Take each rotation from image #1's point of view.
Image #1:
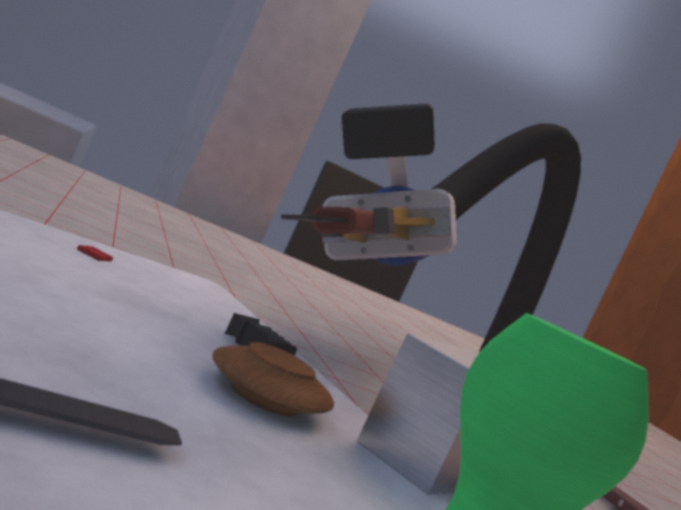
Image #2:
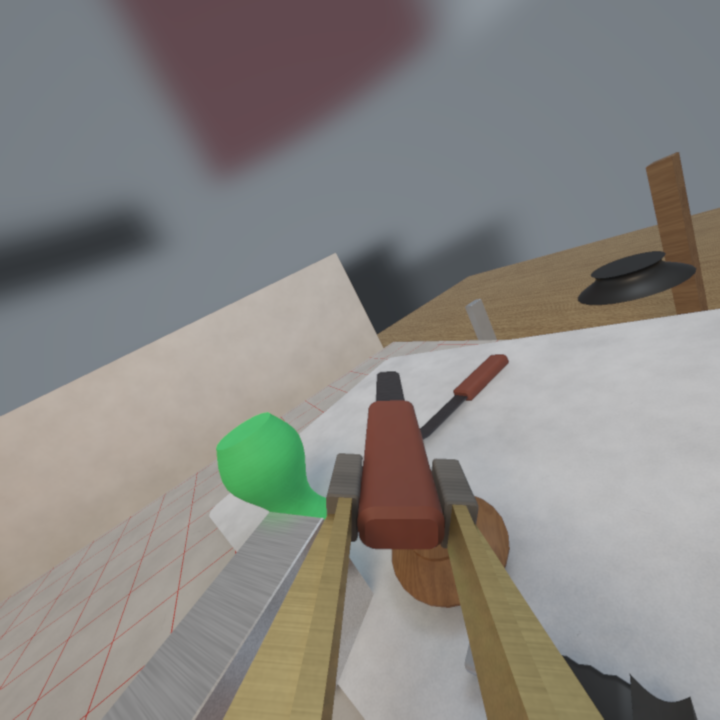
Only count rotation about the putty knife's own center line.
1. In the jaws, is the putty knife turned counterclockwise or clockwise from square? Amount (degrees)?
5° clockwise
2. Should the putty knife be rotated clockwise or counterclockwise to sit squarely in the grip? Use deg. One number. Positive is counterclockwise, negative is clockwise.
+5
